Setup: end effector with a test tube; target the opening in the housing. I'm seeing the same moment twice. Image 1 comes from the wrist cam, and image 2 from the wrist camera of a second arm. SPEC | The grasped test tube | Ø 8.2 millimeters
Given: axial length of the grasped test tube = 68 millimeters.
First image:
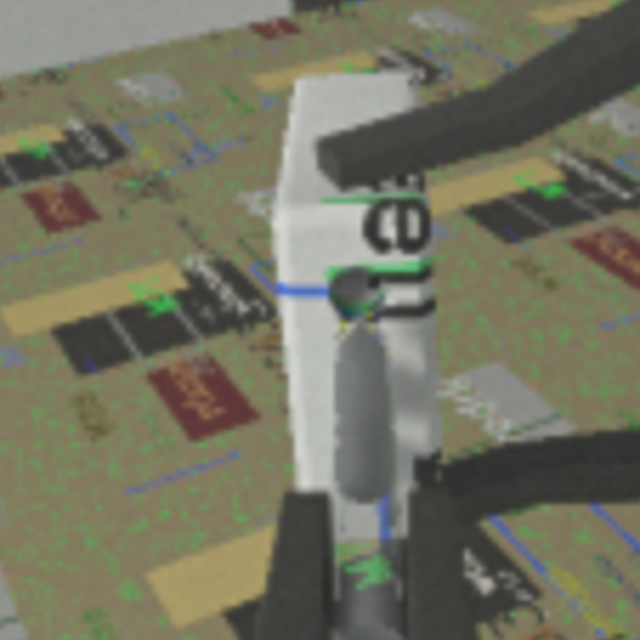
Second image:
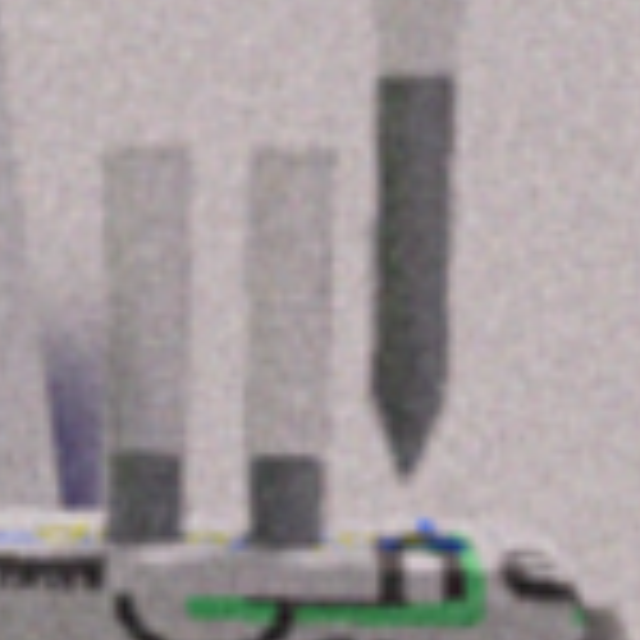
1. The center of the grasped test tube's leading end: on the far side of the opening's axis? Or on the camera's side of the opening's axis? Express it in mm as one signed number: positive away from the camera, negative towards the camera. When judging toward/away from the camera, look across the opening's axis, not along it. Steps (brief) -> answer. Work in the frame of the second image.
The second image: tip at (406, 480), opening at (425, 543)
The first image: tip at (360, 324), opening at (357, 292)
Let g be the gap along the axis, d the offset away from the second image's camera, and s the offset to the right in the second image
s ≈ -1.9 mm
In the second image it looks 5.8 mm out along the axis: 0.97 g + 0.25 d = 5.8
In the first image it looks 0.6 mm across the axis (right is positive): -1.0 d - 0.02 s = 0.6
Solving: g = 6.1 mm, d = -0.6 mm
Final answer: -0.6
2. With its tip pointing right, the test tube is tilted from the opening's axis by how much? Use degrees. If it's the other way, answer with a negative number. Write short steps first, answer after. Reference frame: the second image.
Tip at (406, 480)
30 mm back along its center line: (414, 162)
If it were straight, that would be at (413, 162)
The difference has a component of 0.9 px right
At about 10.81 px/mm, that's 0.9 / 10.81 = 0.1 mm
Its rear end leans asin(0.1 / 30) = 0° that way
Final answer: 0
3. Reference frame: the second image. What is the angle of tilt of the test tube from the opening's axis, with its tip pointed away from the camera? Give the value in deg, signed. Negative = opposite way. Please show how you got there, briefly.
If it were straight, the test tube would be seen about 78° from end-on
It's seen about 77° from end-on
Its rear end leans 78 - 77 = 1° towards the camera, so its tip points away from the camera
Final answer: +1
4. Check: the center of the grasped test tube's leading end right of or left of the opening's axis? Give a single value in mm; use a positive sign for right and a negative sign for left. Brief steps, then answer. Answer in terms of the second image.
Tip at (406, 480), opening at (425, 543)
Gap along the axis ≈ 6.1 mm
Pushed straight in, it lands at (405, 543)
Its miss has a component of 20.2 px left
Scale that way ≈ 10.6 px/mm
Offset = 20.2 / 10.6 = 1.9 mm
Final answer: -1.9
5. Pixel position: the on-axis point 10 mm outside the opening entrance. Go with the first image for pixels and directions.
(356, 325)
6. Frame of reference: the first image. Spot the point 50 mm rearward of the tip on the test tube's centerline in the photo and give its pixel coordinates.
(366, 542)
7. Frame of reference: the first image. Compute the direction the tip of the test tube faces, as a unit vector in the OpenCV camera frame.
[-0.03, -0.40, 0.92]
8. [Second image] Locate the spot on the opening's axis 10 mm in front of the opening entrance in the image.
(427, 439)
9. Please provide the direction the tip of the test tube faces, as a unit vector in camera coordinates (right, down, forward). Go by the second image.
[-0.02, 1.00, 0.09]
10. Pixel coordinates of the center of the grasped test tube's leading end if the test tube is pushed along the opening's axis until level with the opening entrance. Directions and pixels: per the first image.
(360, 304)
